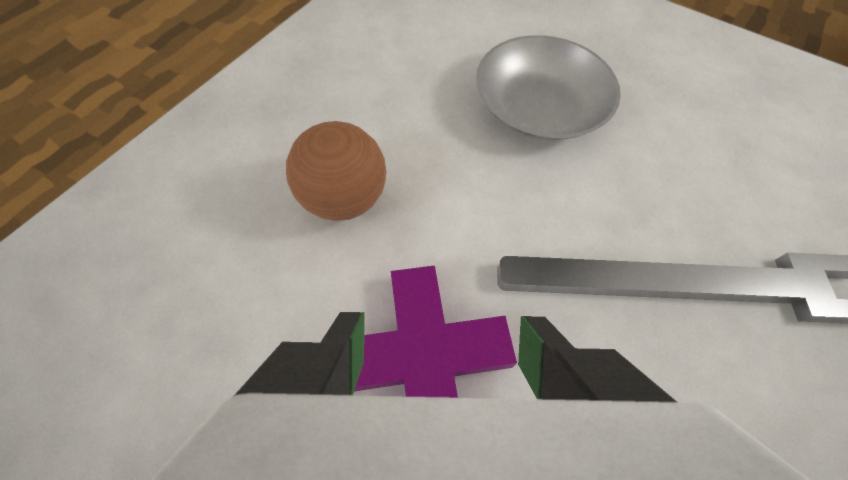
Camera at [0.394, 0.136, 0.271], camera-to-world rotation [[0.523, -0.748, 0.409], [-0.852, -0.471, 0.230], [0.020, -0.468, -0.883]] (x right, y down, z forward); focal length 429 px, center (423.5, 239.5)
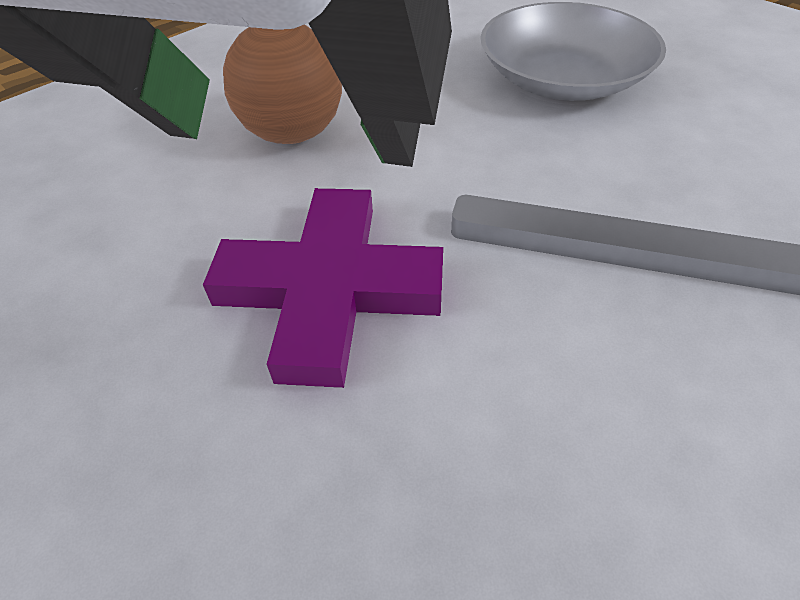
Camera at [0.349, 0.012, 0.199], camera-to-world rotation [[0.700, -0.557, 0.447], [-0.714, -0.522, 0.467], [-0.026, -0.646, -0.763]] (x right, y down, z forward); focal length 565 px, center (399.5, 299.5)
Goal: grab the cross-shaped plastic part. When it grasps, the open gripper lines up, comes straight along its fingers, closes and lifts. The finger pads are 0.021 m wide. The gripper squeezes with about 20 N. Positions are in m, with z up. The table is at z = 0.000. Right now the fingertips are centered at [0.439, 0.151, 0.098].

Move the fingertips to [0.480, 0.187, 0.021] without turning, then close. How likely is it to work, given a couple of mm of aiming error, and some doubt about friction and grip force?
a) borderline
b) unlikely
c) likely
a

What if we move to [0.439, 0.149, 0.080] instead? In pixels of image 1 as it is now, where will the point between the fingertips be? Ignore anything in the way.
[443, 352]

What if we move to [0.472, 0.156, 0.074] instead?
[464, 290]

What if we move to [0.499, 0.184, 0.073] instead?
[442, 224]

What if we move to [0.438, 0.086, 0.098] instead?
[591, 433]
